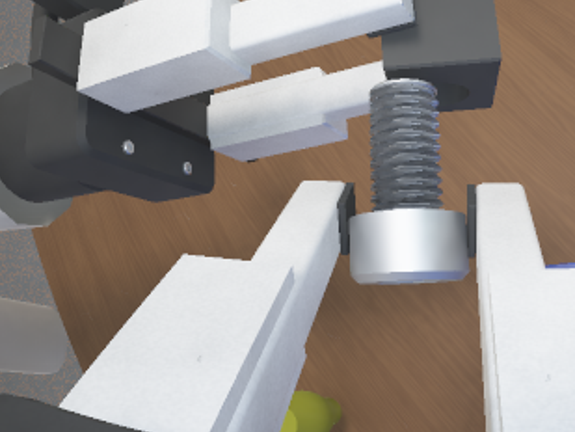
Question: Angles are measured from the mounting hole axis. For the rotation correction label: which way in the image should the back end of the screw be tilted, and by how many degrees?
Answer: Right, 2°
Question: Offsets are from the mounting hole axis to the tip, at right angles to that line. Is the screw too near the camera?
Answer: Yes
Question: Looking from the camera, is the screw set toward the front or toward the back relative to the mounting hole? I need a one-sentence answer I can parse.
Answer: It is set toward the front.
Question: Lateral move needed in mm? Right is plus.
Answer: 10 mm
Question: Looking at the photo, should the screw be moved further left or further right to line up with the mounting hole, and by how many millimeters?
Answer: Further right, 10 mm
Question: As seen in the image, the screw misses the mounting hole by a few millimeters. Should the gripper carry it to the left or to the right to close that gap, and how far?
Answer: To the right, 10 mm
